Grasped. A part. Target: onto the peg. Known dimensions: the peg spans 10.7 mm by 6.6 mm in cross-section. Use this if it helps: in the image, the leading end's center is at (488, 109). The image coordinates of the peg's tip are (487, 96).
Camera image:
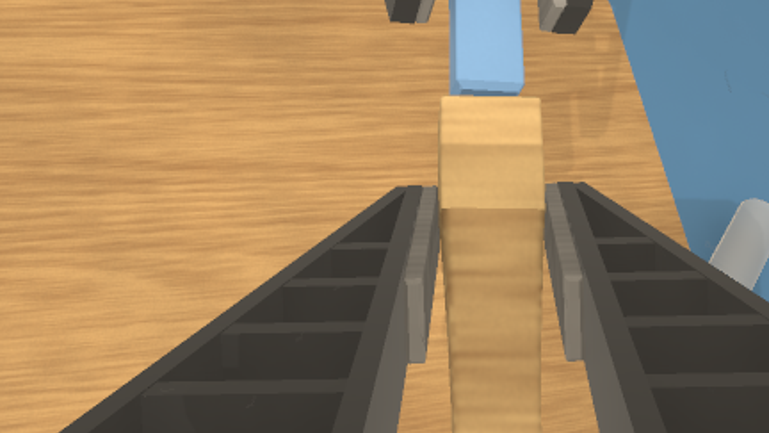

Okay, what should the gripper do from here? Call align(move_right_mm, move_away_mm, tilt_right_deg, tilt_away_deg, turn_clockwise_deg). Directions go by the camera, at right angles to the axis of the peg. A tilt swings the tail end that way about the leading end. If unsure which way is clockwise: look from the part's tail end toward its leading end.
align(-0.1, 0.0, 0, 0, 7)
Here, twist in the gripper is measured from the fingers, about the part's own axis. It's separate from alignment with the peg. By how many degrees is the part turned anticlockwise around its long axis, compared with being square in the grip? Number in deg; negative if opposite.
-5
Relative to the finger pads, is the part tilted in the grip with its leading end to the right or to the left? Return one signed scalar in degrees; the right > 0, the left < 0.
0
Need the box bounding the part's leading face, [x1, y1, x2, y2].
[438, 94, 541, 122]
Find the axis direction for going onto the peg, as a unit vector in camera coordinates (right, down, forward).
[-0.01, -0.86, 0.51]
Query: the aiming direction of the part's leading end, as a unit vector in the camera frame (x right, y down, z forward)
[0.00, -0.86, 0.51]
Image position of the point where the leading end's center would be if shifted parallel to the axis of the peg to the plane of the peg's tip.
(487, 96)
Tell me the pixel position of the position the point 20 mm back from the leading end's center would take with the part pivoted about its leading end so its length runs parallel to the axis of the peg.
(492, 241)
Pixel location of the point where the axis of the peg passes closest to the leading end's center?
(487, 109)
